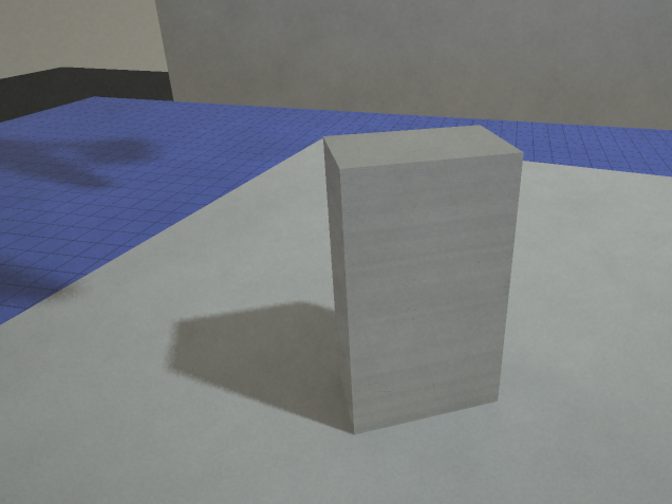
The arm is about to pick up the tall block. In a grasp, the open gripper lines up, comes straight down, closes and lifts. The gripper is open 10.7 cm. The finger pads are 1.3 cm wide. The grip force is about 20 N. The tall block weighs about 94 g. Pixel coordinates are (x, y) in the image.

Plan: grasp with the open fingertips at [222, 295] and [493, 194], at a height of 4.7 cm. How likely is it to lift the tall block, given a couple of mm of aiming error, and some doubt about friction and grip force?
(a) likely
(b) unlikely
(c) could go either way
b
